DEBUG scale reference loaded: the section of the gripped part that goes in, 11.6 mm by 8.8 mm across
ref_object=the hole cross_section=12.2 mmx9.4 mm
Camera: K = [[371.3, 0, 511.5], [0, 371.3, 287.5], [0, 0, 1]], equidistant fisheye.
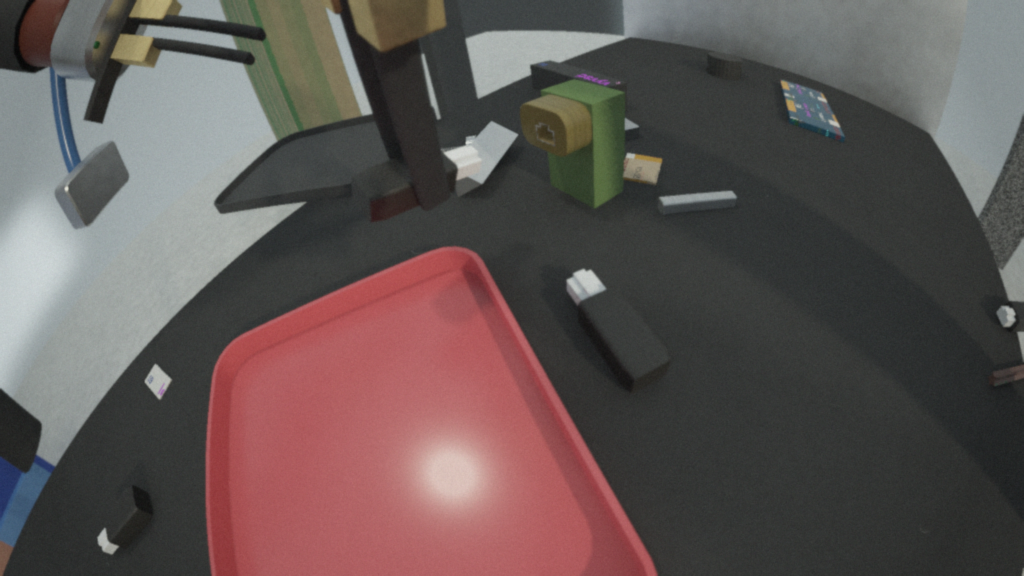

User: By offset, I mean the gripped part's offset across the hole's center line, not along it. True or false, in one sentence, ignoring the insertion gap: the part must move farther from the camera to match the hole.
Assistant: True, it must move farther from the camera.
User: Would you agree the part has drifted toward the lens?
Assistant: Yes
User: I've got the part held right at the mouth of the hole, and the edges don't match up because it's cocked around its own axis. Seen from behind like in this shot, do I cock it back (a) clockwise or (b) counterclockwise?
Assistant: b
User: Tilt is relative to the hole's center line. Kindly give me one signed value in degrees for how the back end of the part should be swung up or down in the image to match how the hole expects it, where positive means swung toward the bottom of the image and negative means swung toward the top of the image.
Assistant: +6.3°
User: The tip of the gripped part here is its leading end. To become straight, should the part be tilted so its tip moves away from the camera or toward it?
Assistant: It should be tilted so its tip moves toward the camera.
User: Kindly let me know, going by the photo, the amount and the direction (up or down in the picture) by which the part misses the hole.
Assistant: Up, 4.2 mm
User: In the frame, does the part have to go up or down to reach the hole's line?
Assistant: It has to go down in the frame.
